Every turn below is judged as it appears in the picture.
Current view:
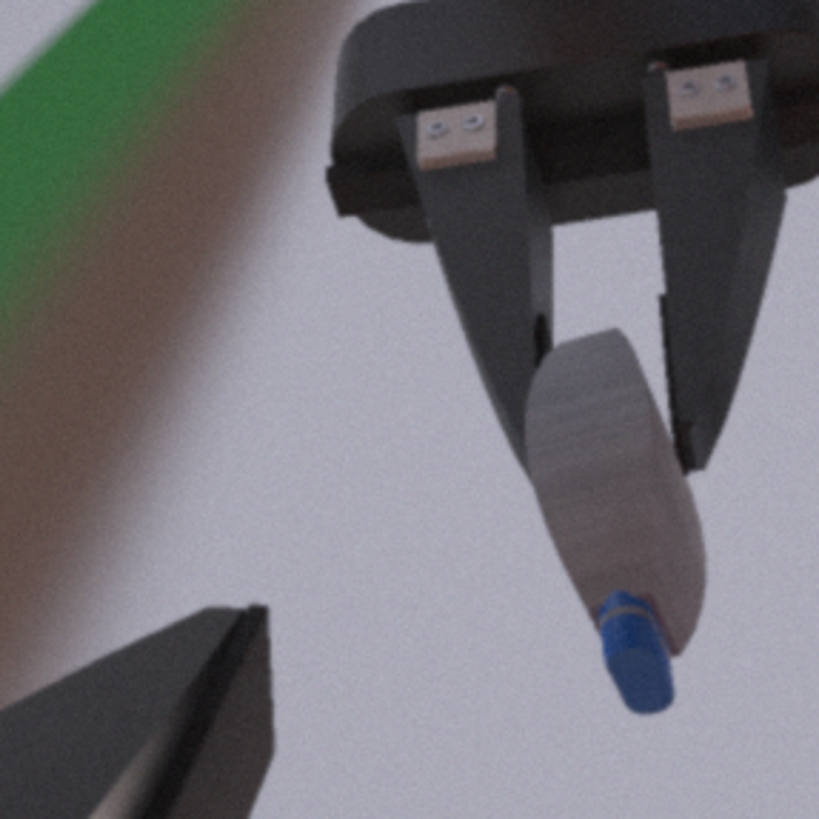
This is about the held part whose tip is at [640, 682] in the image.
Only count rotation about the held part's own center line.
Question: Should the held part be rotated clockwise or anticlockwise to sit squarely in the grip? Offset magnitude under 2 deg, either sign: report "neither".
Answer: clockwise
